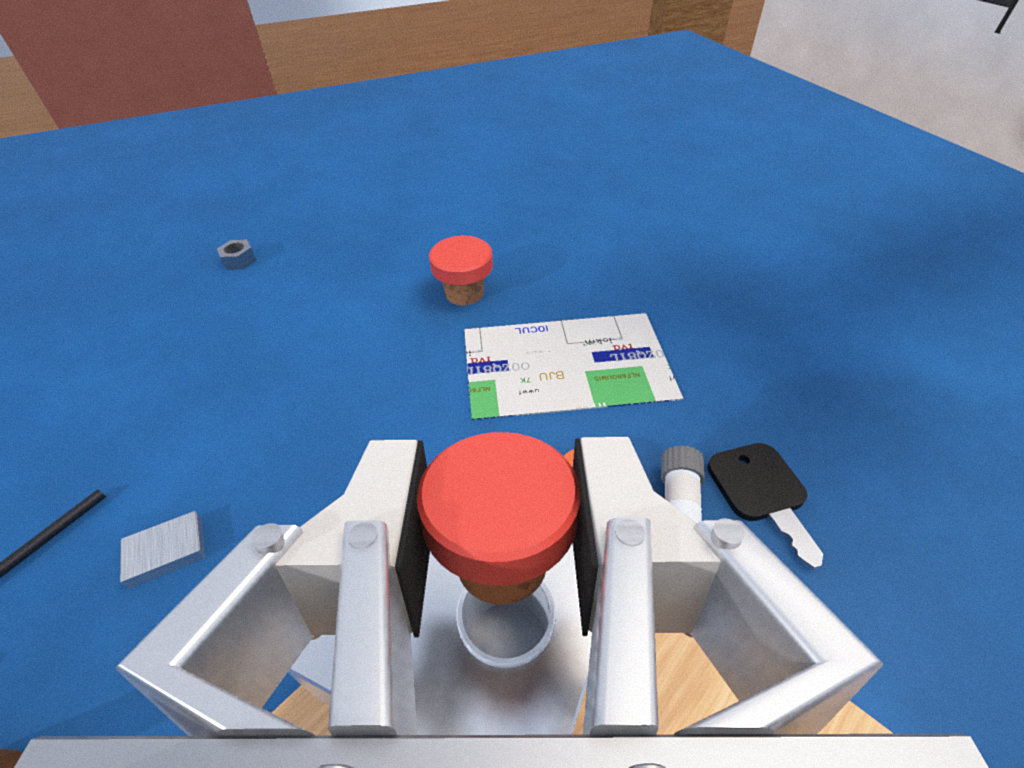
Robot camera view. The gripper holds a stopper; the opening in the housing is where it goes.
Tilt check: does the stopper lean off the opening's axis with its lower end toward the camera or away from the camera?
Toward

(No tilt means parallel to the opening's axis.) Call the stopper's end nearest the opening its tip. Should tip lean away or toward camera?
away

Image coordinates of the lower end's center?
(502, 561)

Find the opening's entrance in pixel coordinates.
(505, 610)

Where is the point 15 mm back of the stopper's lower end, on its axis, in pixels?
(499, 517)

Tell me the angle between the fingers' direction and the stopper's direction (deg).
90.0

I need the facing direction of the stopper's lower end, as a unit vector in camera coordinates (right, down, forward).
[0.02, 0.78, 0.63]

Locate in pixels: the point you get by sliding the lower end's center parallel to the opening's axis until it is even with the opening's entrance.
(505, 611)
